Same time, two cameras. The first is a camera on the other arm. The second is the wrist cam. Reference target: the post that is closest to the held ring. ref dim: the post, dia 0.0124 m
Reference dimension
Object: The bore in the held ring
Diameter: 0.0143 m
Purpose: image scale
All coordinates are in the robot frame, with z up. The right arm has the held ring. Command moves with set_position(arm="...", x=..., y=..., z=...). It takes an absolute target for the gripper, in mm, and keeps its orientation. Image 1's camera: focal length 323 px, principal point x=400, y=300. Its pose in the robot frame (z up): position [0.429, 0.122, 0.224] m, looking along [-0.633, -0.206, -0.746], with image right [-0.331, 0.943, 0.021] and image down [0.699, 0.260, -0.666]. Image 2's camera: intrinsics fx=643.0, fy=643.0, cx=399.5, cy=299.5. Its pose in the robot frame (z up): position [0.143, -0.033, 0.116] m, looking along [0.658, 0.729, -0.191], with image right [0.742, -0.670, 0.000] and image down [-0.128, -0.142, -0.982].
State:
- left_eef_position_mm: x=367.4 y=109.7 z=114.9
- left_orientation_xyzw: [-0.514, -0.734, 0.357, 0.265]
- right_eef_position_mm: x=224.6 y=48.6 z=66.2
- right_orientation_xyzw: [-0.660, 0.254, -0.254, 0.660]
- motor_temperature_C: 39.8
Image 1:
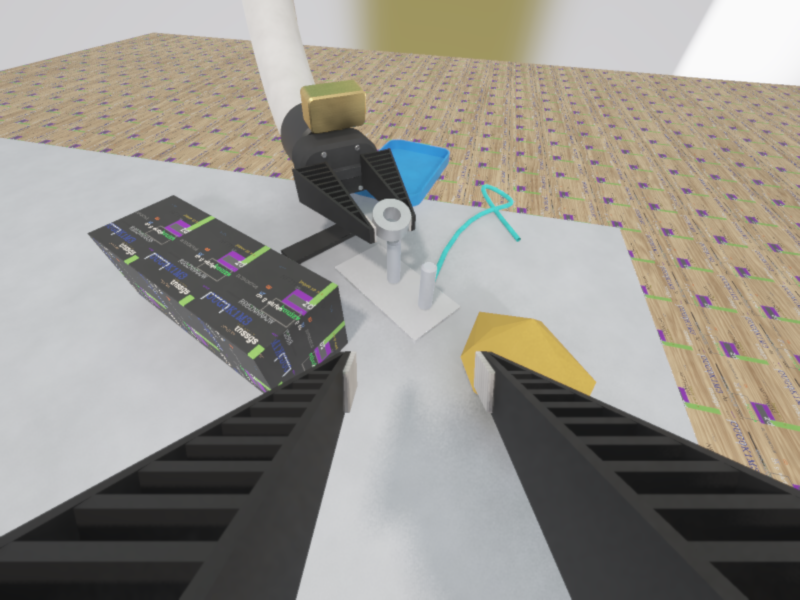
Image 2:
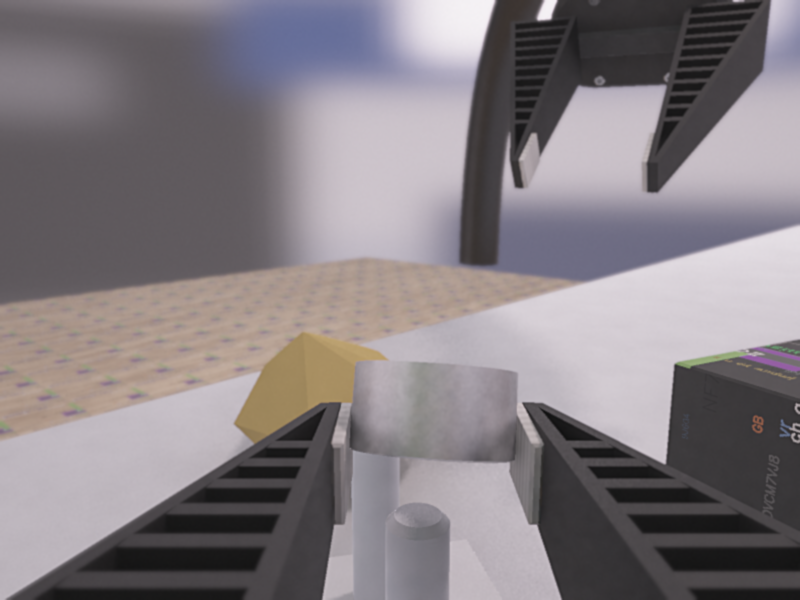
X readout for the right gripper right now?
224.6
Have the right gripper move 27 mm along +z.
set_position(arm="right", x=224.6, y=48.6, z=93.2)
